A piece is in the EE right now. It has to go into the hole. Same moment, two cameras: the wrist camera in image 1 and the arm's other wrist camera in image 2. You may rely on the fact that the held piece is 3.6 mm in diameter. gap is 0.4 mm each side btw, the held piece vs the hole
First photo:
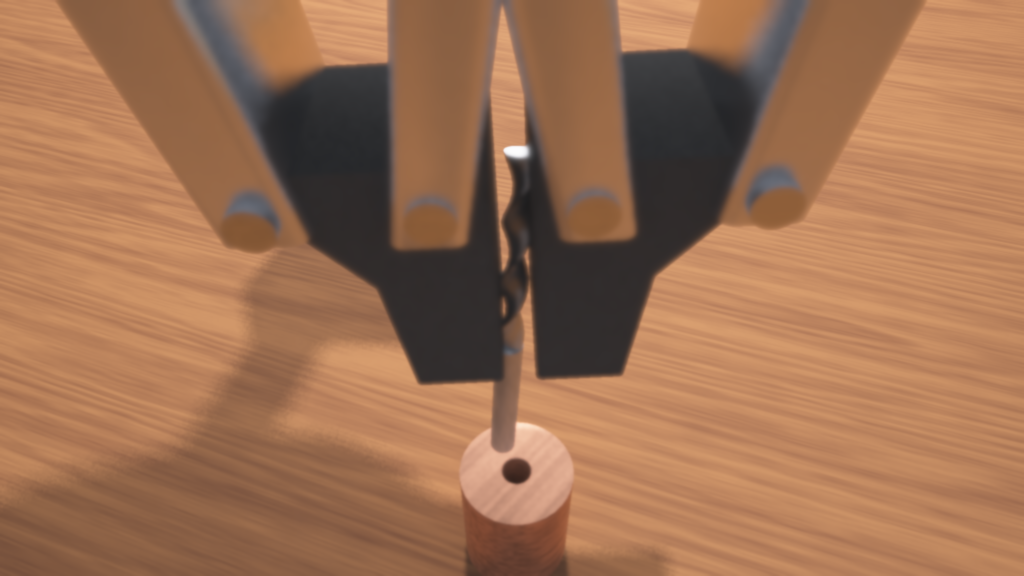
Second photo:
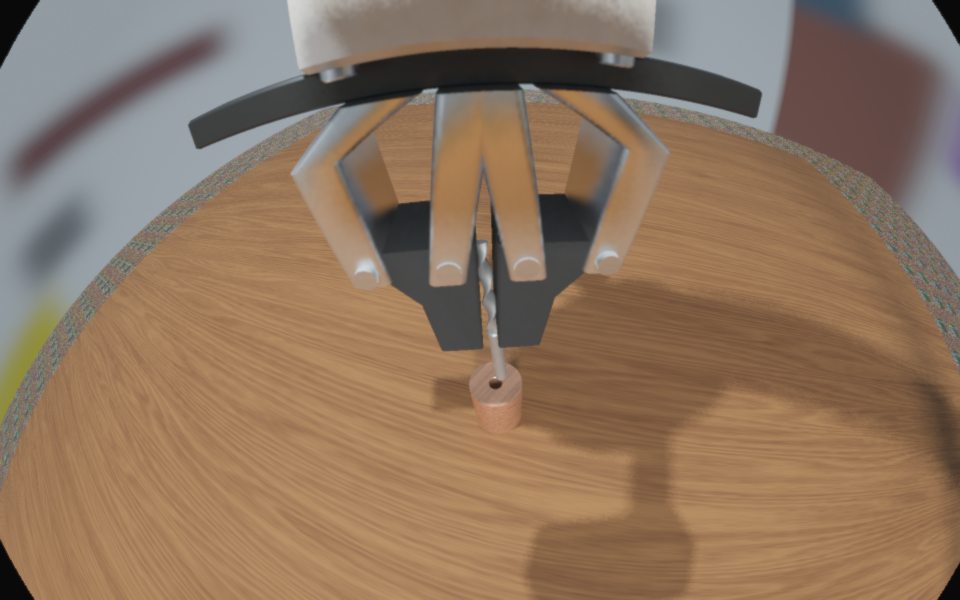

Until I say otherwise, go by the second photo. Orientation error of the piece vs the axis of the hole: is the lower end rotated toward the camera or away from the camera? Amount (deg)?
0 degrees
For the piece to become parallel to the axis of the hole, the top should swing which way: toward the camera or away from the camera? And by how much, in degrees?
0 degrees
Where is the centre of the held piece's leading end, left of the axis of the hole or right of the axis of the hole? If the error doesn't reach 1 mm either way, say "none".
right
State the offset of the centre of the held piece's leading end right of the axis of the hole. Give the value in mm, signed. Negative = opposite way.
2.1
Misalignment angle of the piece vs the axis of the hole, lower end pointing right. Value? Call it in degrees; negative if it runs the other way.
3
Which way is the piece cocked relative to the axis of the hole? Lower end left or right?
right
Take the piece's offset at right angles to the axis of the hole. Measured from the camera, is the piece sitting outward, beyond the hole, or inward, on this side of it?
Inward
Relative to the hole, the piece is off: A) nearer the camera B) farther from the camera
A
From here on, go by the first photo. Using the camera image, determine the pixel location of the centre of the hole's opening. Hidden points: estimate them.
(516, 470)
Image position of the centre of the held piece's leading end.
(502, 444)
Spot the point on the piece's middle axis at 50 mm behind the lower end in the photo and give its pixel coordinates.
(521, 165)
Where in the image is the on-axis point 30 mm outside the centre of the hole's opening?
(517, 344)
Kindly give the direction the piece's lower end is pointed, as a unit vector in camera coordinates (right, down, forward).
[-0.05, 0.71, 0.70]
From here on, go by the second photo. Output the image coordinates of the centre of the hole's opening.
(495, 383)
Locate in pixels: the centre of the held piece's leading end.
(501, 376)
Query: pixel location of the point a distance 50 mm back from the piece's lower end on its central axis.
(480, 248)
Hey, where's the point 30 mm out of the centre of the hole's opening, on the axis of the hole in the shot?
(489, 324)
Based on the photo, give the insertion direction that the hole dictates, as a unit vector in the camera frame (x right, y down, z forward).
[0.08, 0.70, 0.71]
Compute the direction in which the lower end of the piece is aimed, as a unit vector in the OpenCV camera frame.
[0.12, 0.69, 0.72]
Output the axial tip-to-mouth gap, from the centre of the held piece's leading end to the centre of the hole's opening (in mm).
5.8 mm
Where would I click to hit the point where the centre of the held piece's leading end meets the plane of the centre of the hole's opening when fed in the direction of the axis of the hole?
(502, 385)
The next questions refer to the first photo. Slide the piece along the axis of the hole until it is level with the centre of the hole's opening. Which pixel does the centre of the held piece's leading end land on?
(502, 464)
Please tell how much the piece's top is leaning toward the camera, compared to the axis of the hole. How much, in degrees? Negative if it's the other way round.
0
